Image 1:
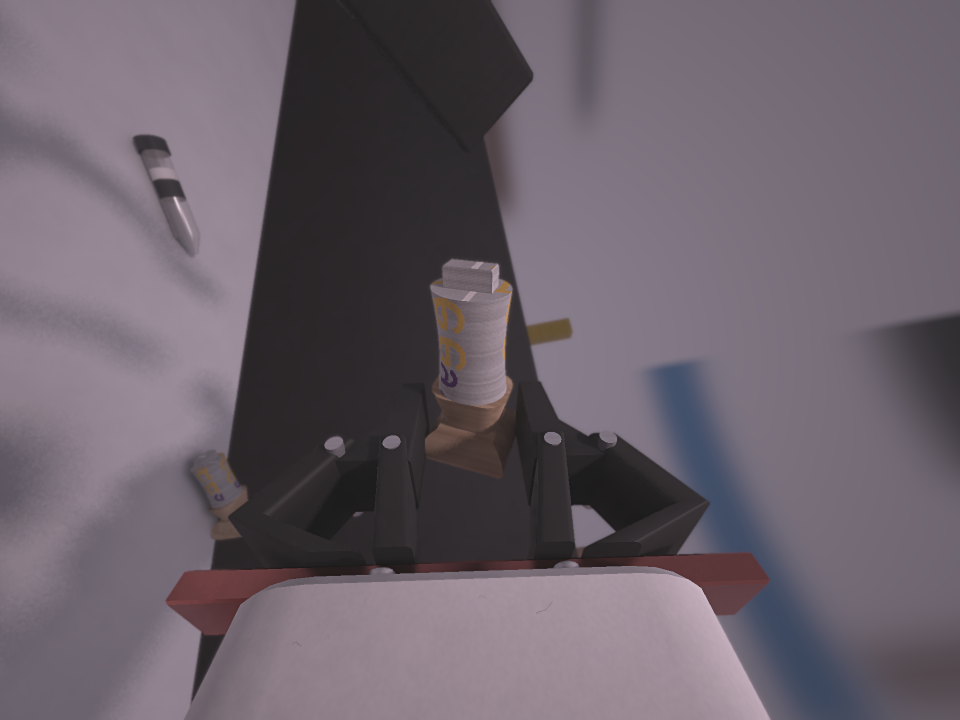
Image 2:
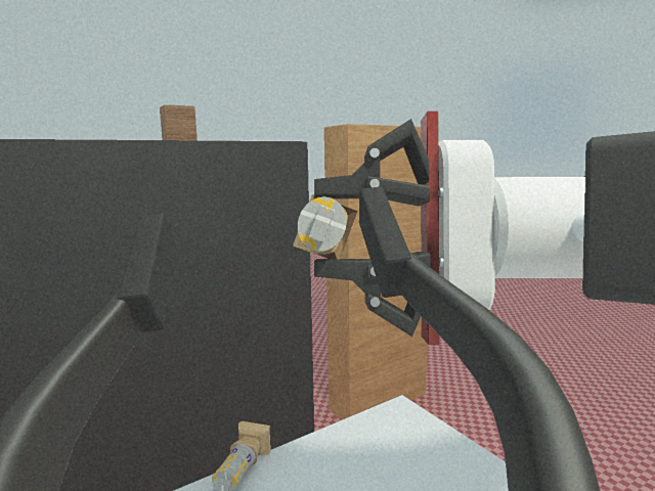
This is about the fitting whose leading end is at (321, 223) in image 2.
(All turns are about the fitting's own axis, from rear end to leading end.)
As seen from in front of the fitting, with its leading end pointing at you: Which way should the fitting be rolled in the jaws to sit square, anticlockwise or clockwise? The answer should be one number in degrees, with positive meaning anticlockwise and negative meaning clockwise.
20.4
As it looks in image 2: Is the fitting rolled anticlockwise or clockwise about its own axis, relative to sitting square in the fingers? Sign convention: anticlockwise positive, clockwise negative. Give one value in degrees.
-20.4
